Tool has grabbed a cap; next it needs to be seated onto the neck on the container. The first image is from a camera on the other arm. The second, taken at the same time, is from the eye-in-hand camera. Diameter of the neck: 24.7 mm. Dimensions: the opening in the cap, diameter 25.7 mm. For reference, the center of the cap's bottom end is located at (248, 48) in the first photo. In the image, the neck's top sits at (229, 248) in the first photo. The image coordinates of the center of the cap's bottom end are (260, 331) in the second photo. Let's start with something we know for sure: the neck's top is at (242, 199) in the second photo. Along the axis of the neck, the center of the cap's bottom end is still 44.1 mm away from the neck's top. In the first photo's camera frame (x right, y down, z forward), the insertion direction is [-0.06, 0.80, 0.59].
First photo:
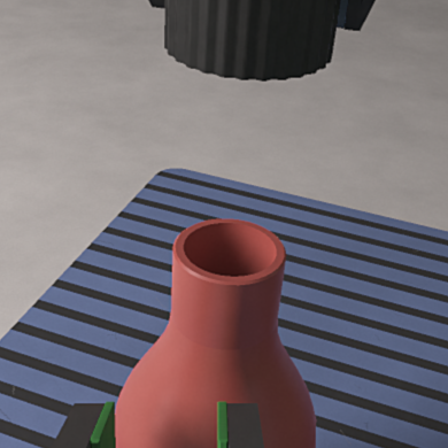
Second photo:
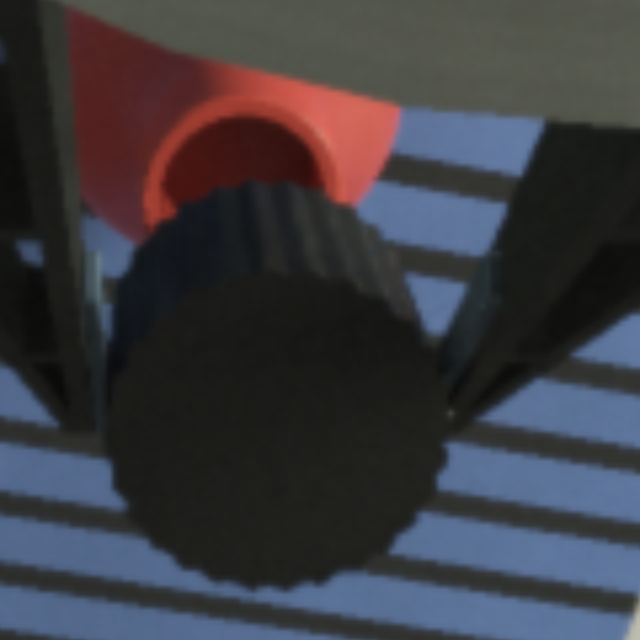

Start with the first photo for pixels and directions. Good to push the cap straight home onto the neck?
Yes. It's lined up and straight, so slide it straight on.
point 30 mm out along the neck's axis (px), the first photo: (240, 120)
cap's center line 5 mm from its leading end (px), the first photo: (250, 20)
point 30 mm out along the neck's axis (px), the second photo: (255, 281)
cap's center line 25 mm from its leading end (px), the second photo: (276, 432)
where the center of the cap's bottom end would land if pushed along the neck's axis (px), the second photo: (239, 202)
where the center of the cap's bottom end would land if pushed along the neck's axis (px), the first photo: (231, 247)

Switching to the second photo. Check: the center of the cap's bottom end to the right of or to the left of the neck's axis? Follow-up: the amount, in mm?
left, 0.3 mm
